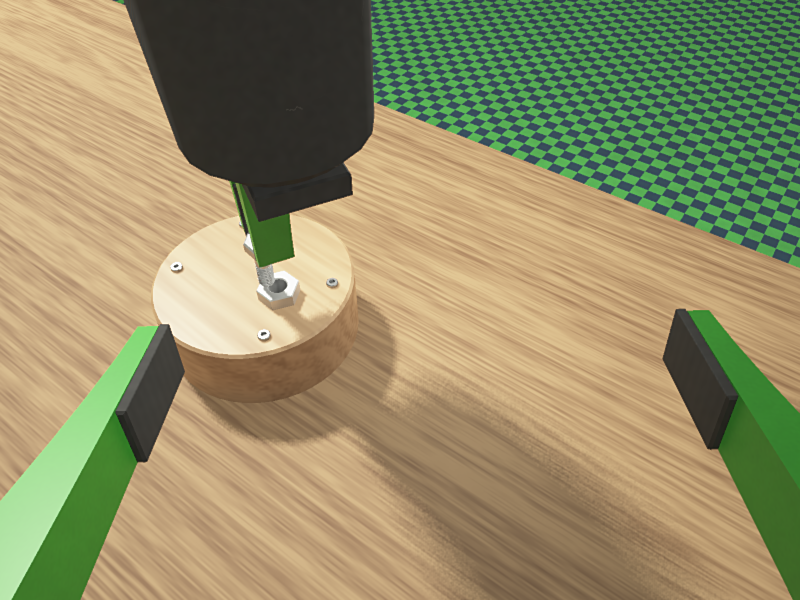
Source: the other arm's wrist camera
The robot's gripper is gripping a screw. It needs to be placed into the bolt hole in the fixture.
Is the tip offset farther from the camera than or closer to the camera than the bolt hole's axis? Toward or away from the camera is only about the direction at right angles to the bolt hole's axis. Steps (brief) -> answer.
Tip at (266, 280), bolt hole at (277, 285)
Gap along the axis ≈ 2.0 mm
Pushed straight in, it lands at (267, 284)
Its miss has a component of 3.2 px farther from the camera
Scale that way ≈ 1.98 px/mm
Offset = 3.2 / 1.98 = 1.6 mm
Final answer: Farther
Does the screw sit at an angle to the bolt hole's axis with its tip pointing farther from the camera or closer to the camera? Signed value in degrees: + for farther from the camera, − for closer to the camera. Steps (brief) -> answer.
Tip at (266, 280)
10 mm back along its center line: (263, 264)
If it were straight, that would be at (261, 260)
The difference has a component of 4.3 px closer to the camera
At about 2.0 px/mm, that's 4.3 / 2.0 = 2.2 mm
Its top leans asin(2.2 / 10) = 13° that way, so its tip points farther from the camera
Final answer: 13
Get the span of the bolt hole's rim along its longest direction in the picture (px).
19 px
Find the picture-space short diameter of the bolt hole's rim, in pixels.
14 px
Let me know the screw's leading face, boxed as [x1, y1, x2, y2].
[258, 273, 274, 287]
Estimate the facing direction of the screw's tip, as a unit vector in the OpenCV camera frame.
[-0.09, 0.51, 0.86]
